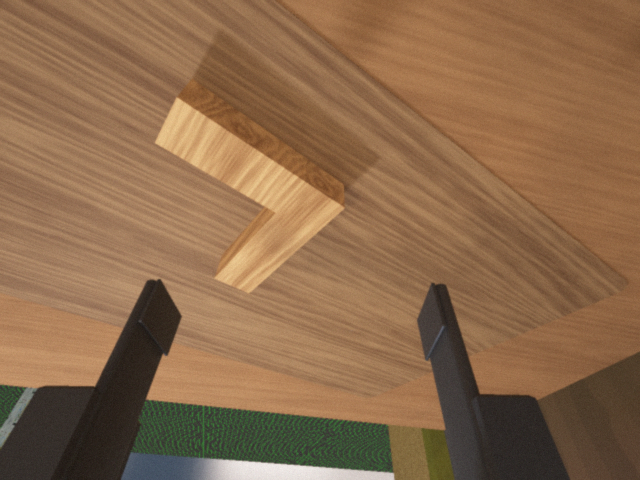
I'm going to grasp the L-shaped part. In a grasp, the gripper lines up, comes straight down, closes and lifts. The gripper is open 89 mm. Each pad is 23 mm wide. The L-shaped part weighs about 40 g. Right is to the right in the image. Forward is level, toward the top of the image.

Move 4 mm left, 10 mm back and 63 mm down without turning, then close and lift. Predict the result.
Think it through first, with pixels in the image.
Open fingertips: [211, 206] and [385, 208]
Their height above the table: 10 mm
Way in: clear.
The fingers overlap it by 9 mm from their tips.
Width at the pads: 44 mm
Once gripped, the pads press on it about 20° from head-on.
Weight: about 40 g
Center of mass: [261, 206], 19 mm horizontally from the middle of where it's gripped
The pads can hold that.
Answer: It's held firmly, and lifts cleanly.

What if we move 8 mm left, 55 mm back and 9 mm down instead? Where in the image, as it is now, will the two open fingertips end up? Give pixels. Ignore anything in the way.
[197, 347] and [377, 350]

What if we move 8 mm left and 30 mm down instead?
[176, 239] and [389, 241]

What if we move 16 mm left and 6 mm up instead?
[120, 313] and [380, 317]

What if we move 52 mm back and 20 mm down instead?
[218, 323] and [392, 326]
